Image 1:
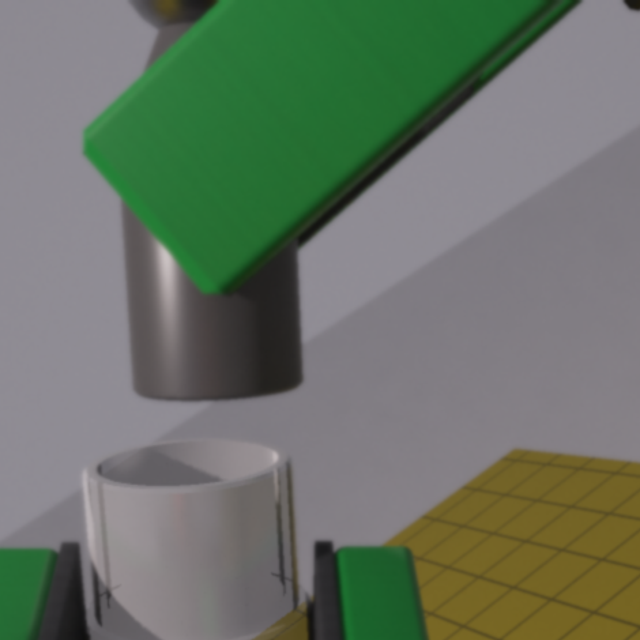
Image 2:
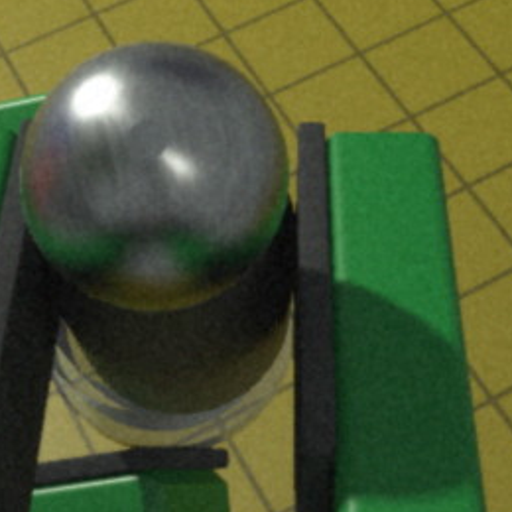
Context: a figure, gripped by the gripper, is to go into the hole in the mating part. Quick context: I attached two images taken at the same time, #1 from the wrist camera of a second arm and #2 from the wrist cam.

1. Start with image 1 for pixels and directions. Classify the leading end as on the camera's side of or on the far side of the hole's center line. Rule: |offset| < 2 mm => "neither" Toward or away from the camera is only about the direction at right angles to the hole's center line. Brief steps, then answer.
Image 1: leading end at (218, 388), hole at (187, 461)
Image 2: leading end at (183, 304), hole at (149, 283)
Let g be the gap along the axis, d the offset away from image 1's camera, and s the offset to the right in image 1
s ≈ 3.9 mm
In image 1 it looks 7.8 mm out along the axis: 0.97 g + 0.24 d = 7.8
In image 2 it looks 1.7 mm across the axis (right is positive): 0.94 d - 0.33 s = 1.7
Solving: g = 7.3 mm, d = 3.2 mm
Answer: far side
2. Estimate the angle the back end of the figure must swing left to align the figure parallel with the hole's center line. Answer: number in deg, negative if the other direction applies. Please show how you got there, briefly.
Leading end at (218, 388)
30 mm back along its center line: (203, 109)
If it were straight, that would be at (200, 109)
The difference has a component of 3.0 px right
At about 9.46 px/mm, that's 3.0 / 9.46 = 0.3 mm
Its back end leans asin(0.3 / 30) = 1° that way, so its leading end points left
Answer: 1
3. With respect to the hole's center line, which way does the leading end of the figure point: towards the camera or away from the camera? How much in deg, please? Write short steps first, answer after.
If it were straight, the figure would be seen about 79° from end-on
It's seen about 82° from end-on
Its back end leans 82 - 79 = 3° away from the camera, so its leading end points towards the camera
Answer: towards, 3 deg
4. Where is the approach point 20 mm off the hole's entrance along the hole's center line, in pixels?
(174, 277)
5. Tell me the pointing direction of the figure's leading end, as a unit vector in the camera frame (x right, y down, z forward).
[0.05, 0.99, 0.16]
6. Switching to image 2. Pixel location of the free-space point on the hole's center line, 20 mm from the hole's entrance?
(123, 235)
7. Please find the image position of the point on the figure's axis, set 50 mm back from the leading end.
(151, 156)
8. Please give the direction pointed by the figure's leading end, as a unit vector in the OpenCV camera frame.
[-0.04, 0.36, 0.93]
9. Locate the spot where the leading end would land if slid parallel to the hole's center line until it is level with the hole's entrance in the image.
(190, 319)
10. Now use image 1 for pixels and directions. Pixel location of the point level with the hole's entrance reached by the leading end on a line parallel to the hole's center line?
(222, 452)
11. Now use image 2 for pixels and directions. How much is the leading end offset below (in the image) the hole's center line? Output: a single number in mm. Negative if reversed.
3.3
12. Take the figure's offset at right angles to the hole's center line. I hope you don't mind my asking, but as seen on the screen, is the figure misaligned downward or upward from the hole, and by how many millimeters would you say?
Downward, 3.3 mm
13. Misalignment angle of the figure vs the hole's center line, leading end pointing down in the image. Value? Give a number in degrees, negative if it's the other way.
0
